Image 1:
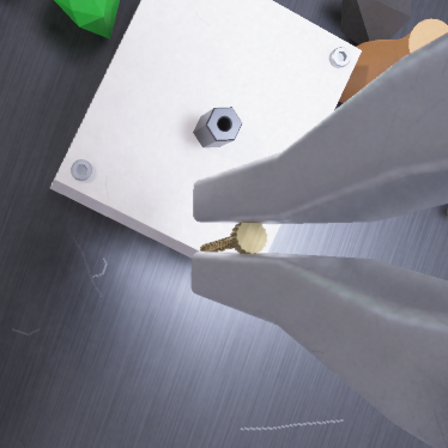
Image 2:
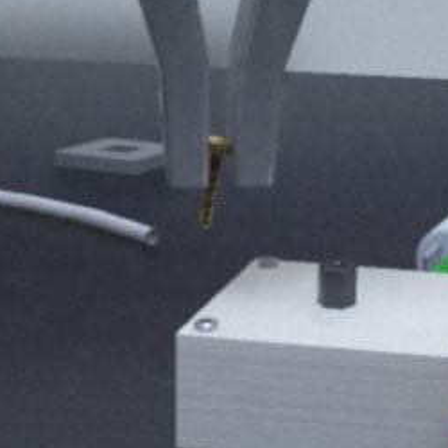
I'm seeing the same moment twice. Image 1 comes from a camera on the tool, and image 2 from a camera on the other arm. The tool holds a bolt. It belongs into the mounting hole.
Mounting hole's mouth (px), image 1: (224, 123)
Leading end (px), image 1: (204, 249)
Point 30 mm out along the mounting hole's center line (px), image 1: (277, 95)
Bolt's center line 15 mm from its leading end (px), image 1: (233, 241)
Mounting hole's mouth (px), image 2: (337, 264)
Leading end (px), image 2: (204, 225)
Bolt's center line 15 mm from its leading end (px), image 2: (213, 170)
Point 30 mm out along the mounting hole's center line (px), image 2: (340, 152)
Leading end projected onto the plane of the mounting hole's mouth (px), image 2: (204, 261)
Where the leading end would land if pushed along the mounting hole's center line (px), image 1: (192, 248)

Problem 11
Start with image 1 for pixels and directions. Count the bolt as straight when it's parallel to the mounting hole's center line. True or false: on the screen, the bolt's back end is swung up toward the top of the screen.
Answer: True

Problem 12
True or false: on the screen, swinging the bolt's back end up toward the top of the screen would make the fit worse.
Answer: True

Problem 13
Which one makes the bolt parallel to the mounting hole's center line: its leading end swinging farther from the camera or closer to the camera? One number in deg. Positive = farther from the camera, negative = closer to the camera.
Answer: 8

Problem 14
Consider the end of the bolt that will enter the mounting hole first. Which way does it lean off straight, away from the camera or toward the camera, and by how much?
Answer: Toward the camera, 8°

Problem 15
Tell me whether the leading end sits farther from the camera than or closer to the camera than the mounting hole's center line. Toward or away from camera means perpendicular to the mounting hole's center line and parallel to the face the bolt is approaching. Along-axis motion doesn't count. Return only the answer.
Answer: Closer

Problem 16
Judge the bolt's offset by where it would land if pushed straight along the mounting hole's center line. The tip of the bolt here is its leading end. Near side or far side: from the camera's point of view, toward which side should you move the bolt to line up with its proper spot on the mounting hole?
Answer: Far side

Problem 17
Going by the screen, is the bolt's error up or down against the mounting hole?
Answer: The error is down on the screen.

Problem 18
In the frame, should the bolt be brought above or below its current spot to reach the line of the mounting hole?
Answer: Above
